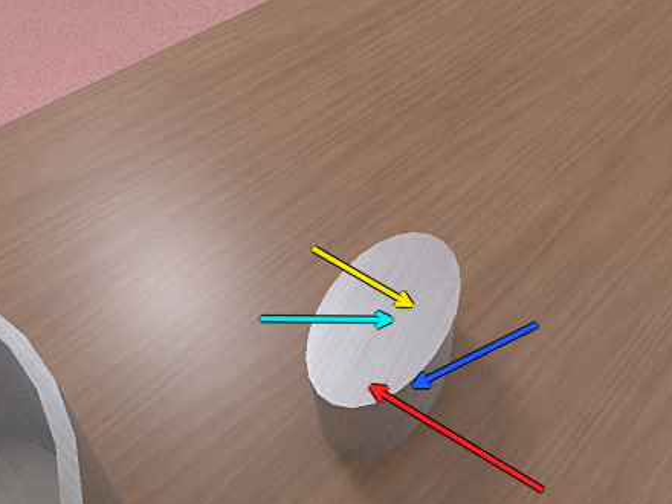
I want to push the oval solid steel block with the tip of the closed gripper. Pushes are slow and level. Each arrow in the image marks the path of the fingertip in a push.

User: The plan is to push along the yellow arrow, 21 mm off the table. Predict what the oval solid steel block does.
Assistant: It slides, and turns clockwise by about 40° (seen from above).
